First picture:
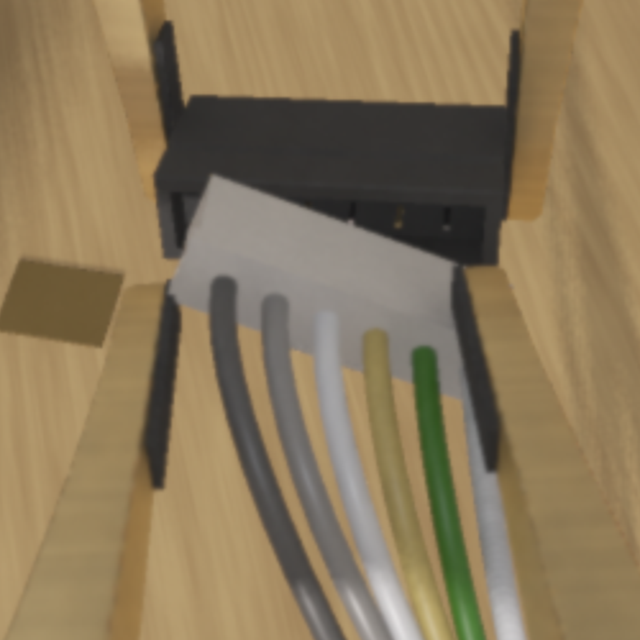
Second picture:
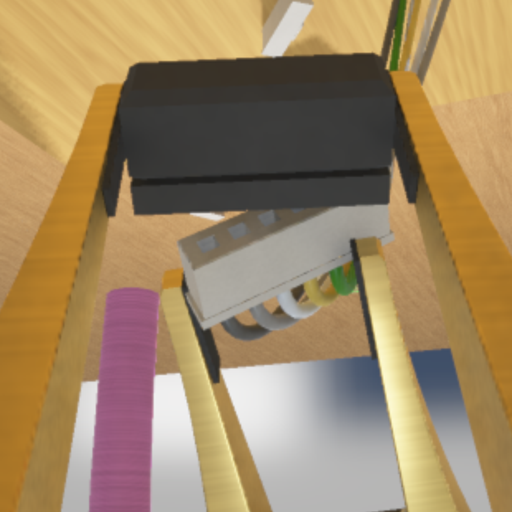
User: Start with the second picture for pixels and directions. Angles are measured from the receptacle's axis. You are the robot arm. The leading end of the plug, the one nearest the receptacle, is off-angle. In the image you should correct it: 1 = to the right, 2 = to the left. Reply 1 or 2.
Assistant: 1
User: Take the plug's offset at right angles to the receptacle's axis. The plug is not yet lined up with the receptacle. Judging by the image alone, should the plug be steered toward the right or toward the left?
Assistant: Toward the left
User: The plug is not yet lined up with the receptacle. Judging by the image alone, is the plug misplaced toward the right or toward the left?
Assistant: Toward the right
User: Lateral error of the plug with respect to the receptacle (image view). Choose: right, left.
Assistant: Right
